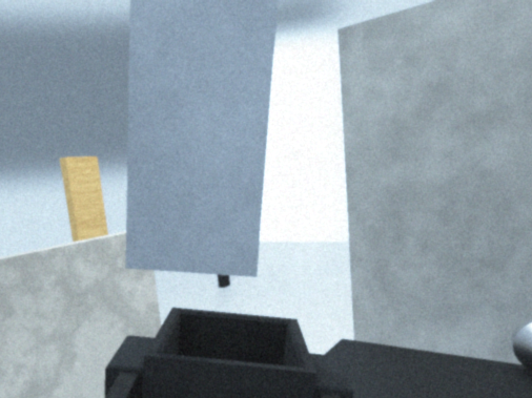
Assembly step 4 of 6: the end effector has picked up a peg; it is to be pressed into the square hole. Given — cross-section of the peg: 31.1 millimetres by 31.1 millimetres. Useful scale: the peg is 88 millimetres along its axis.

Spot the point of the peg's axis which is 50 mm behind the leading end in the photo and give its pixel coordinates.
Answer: (207, 62)
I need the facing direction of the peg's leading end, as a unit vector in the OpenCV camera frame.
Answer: [-0.06, 0.98, 0.20]
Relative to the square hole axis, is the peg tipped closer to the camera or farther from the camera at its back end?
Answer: closer
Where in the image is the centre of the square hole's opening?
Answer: (232, 334)
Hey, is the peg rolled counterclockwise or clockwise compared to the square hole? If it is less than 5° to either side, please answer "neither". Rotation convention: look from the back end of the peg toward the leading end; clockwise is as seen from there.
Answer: neither
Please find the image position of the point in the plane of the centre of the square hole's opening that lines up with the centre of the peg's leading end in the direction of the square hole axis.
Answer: (191, 338)
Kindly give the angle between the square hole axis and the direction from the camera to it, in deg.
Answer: 70°
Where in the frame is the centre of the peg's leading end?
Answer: (197, 258)
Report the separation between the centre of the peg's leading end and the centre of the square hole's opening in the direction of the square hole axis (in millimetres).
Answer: 22.5 mm
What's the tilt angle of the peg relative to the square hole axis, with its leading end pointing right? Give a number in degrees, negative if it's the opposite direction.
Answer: 1
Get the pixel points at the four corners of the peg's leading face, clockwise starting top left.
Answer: (125, 268), (151, 244), (253, 251), (256, 277)
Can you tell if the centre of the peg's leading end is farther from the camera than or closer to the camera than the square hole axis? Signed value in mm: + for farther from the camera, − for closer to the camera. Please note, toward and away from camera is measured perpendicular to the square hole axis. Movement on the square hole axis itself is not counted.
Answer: -5.5
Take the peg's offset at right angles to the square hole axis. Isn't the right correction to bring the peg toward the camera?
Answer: No
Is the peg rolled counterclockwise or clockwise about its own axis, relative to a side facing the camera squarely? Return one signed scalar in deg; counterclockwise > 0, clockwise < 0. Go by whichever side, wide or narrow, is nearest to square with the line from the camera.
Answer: -5
